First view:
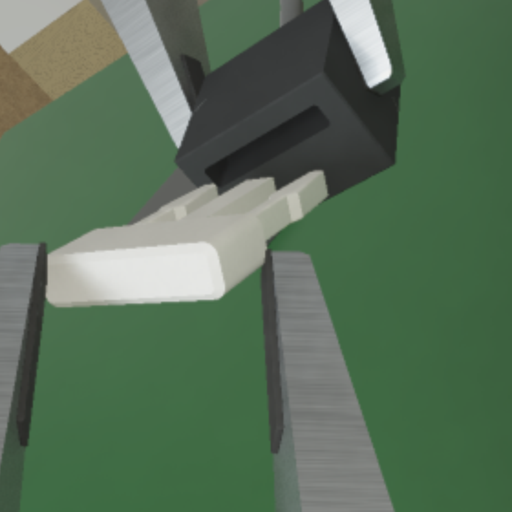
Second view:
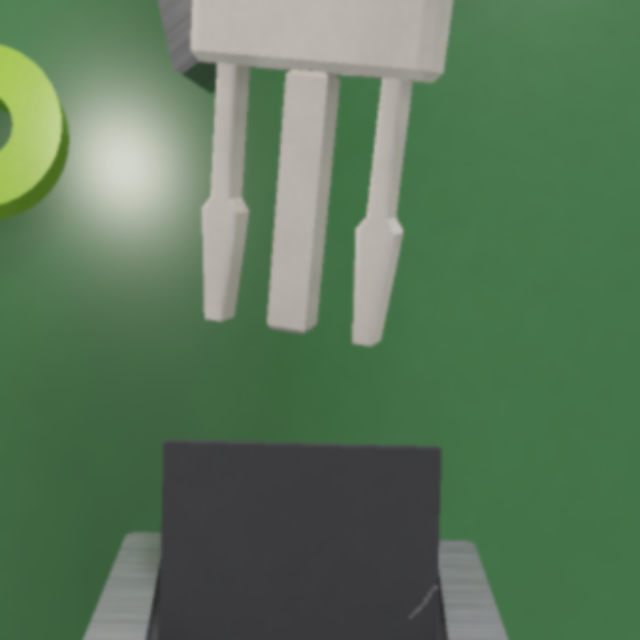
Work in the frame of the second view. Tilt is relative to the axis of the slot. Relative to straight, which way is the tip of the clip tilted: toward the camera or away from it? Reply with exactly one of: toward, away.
away
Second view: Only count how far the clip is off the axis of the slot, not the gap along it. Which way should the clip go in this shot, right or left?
It should go right.
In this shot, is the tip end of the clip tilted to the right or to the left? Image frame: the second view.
It's tilted to the left.
